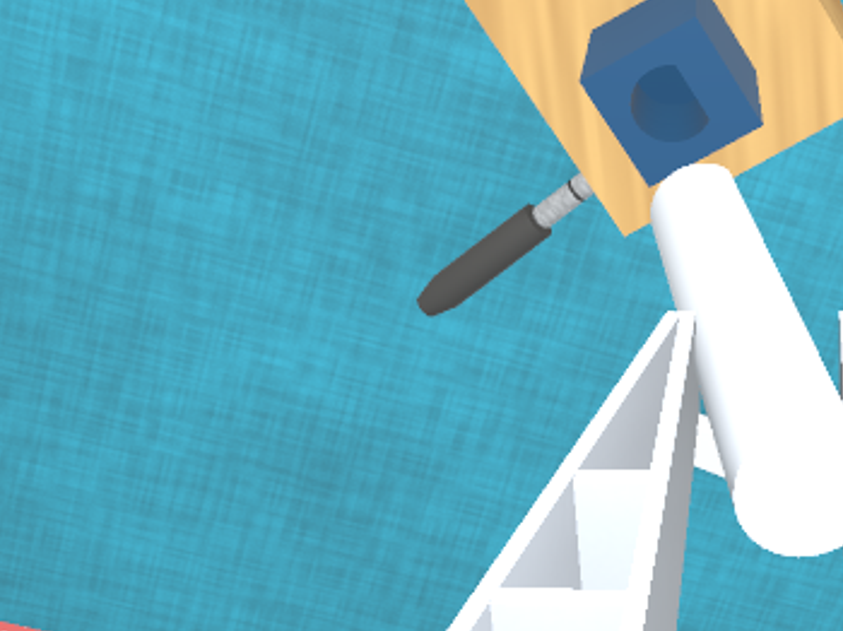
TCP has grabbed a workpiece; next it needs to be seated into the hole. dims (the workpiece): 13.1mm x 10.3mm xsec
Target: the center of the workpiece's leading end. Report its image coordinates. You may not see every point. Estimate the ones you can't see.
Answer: (701, 211)
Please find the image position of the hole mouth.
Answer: (672, 103)
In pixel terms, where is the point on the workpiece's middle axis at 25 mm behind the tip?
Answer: (734, 295)
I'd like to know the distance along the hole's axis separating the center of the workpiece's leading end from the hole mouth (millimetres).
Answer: 44
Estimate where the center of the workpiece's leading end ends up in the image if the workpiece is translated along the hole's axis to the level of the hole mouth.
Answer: (699, 91)
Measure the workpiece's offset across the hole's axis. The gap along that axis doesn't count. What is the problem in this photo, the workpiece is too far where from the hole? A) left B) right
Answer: B
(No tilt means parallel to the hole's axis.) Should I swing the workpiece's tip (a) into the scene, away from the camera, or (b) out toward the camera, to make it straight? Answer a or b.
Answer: b
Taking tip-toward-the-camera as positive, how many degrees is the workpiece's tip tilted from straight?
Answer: -4 degrees
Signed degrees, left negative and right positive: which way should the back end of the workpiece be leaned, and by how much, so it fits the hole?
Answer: -8°
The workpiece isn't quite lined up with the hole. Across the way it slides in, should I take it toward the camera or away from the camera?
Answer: away
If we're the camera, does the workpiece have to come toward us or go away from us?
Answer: away from us
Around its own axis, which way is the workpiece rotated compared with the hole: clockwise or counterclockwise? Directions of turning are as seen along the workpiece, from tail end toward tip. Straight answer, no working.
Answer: clockwise
